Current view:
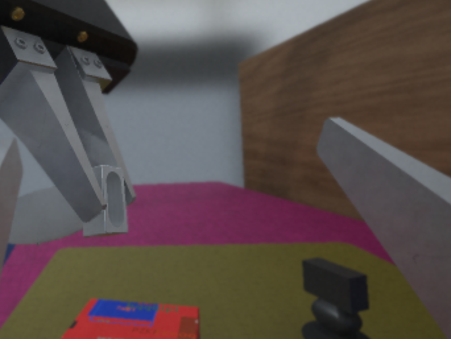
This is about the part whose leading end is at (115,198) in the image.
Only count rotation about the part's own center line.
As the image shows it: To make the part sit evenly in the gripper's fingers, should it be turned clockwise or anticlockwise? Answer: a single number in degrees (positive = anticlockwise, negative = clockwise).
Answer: 12

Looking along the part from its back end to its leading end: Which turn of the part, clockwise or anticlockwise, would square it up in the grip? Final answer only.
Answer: clockwise

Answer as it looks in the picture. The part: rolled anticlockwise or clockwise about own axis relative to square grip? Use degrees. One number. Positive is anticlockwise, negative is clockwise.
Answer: -12
